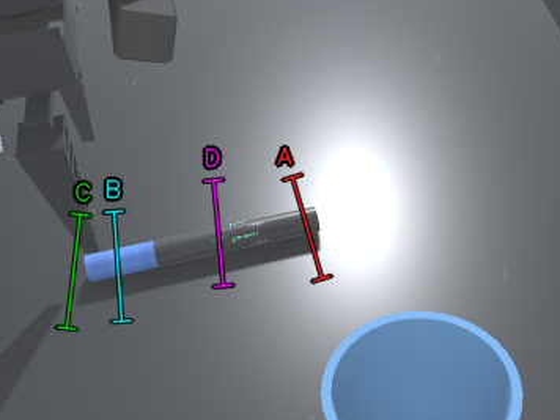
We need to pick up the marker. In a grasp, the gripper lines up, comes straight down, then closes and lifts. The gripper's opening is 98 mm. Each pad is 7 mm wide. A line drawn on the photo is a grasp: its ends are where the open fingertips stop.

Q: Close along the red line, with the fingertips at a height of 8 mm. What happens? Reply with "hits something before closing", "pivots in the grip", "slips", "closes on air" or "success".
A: success
